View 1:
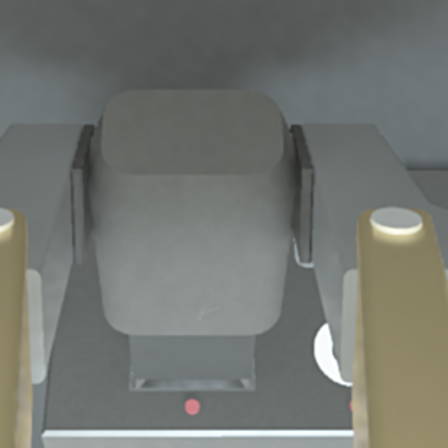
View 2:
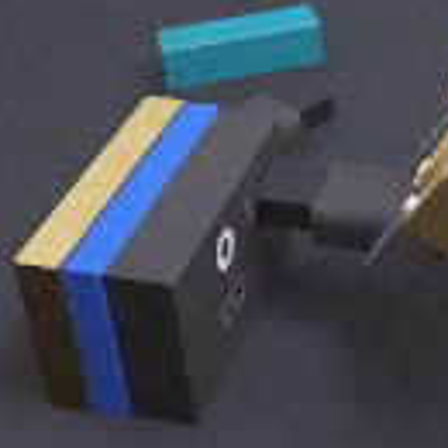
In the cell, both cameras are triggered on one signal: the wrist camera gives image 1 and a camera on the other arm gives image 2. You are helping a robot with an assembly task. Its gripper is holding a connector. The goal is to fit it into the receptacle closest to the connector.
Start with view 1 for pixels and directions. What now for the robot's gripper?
It's lined up and straight, so push it straight in.
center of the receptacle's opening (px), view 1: [192, 351]
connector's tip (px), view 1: [192, 344]
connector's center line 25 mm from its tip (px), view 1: [192, 258]
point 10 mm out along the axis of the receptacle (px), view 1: [192, 319]
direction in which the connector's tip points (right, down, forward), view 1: [0.00, 0.68, 0.74]
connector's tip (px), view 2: [265, 195]
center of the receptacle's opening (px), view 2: [257, 194]
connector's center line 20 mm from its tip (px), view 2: [335, 203]
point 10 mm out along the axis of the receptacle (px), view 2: [292, 198]
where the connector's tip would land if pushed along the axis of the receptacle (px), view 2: [257, 194]
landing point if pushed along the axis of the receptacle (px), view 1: [192, 351]

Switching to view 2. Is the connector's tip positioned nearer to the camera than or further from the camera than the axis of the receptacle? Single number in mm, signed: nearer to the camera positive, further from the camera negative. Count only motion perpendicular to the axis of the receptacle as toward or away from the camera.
0
